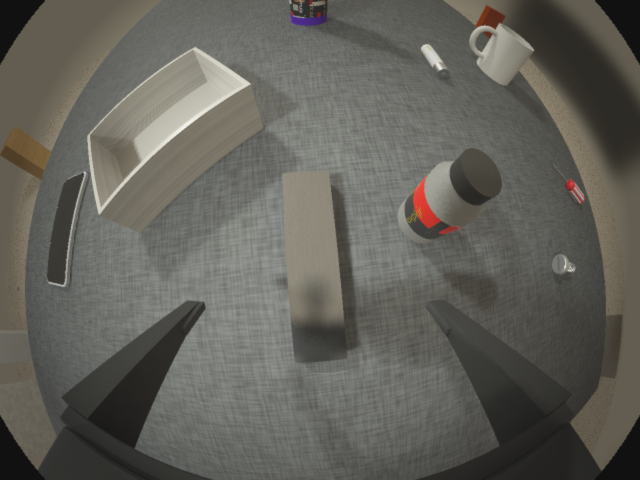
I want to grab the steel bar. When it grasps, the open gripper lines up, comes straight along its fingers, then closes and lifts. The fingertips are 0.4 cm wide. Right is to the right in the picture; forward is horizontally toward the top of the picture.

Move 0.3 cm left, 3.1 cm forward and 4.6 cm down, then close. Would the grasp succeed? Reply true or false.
true

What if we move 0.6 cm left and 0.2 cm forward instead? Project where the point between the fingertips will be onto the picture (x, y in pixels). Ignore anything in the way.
(303, 305)

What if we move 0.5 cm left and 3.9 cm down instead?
(307, 304)
